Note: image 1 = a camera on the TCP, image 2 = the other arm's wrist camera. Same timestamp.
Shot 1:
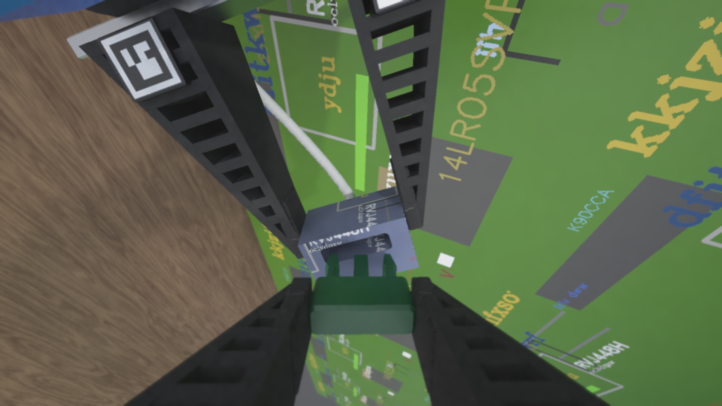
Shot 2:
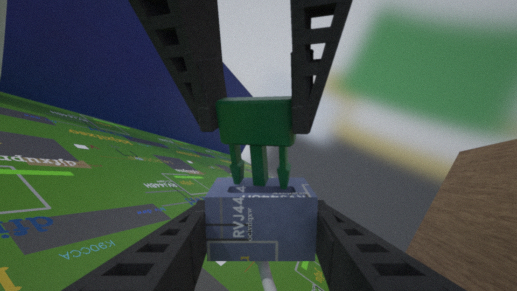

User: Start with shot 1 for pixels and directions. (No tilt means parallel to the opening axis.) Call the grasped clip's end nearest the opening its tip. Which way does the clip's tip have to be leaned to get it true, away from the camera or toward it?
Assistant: Toward
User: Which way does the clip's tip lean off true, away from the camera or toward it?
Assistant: Away
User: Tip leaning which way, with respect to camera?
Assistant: Away from the camera.
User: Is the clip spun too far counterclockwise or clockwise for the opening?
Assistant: Clockwise
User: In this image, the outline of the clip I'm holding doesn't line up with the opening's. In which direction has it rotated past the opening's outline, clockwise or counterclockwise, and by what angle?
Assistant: Clockwise, 17.5°.
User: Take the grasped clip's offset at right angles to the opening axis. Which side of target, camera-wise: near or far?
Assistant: Far.
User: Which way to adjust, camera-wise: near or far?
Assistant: Near.
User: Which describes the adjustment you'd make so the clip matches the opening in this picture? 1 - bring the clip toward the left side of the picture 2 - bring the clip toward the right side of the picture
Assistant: 1
